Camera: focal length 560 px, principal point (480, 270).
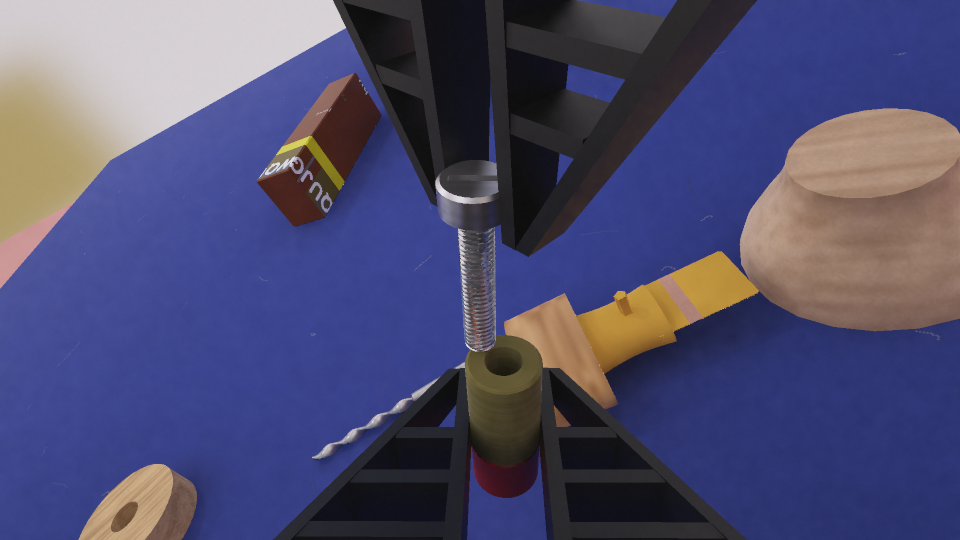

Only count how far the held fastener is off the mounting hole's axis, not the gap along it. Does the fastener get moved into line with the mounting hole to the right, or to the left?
right
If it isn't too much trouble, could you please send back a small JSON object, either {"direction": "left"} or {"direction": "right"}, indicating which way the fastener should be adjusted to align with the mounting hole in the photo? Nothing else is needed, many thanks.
{"direction": "right"}
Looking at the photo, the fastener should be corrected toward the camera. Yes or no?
Yes
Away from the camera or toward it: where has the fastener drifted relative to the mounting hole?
Away from it
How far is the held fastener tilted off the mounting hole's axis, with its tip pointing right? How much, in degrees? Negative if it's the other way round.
-1
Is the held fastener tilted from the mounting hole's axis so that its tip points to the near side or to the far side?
Far side
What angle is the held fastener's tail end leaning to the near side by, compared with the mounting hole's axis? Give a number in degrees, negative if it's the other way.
2
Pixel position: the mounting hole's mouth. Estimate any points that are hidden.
(503, 360)
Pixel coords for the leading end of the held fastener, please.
(480, 341)
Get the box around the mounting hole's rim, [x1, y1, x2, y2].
[484, 346, 522, 375]
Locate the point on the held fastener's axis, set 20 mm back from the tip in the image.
(475, 210)
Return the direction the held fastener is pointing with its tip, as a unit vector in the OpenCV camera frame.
[0.03, 0.75, 0.66]
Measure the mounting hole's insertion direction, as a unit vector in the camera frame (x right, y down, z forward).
[0.04, 0.77, 0.63]
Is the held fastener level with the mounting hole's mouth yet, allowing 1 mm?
Yes
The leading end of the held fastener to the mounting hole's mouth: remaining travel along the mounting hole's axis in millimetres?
0.5 mm
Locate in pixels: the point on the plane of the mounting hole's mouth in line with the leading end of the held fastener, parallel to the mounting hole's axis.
(480, 343)
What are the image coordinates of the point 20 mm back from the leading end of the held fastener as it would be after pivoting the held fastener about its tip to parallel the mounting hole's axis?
(472, 205)
